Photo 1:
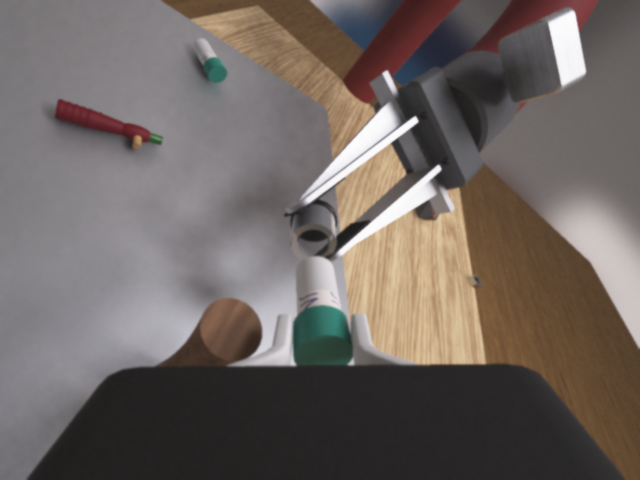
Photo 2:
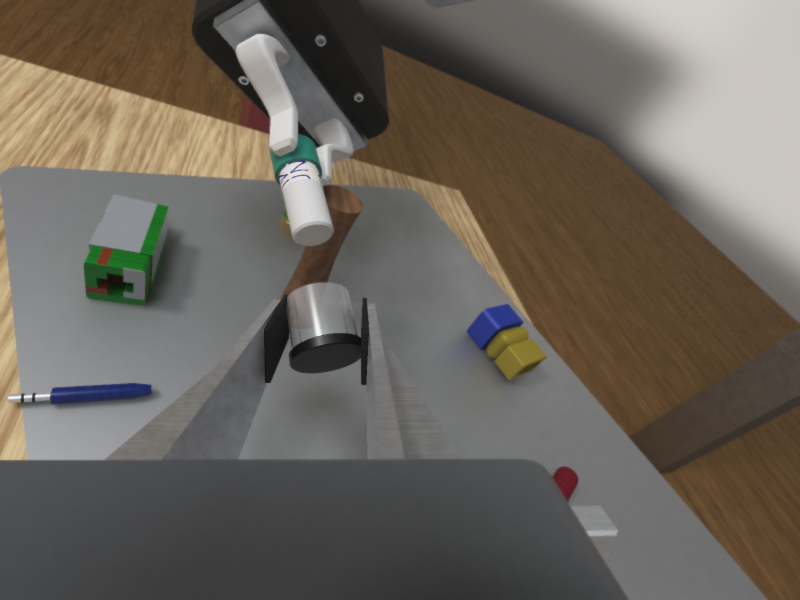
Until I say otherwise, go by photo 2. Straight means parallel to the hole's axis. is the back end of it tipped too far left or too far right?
left

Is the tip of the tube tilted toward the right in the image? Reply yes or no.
yes

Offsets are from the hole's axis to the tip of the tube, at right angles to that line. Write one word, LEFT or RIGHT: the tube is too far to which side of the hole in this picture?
RIGHT

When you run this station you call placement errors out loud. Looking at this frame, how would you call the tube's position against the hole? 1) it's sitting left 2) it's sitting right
2

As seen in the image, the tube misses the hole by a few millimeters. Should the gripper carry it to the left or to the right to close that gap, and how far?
To the left, 3 mm

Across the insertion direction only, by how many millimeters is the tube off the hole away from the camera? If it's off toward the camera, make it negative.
-3 mm

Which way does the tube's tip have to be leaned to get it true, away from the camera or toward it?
Toward

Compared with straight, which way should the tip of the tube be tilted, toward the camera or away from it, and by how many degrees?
Toward the camera, 4°

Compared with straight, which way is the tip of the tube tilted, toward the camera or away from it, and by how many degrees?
Away from the camera, 4°
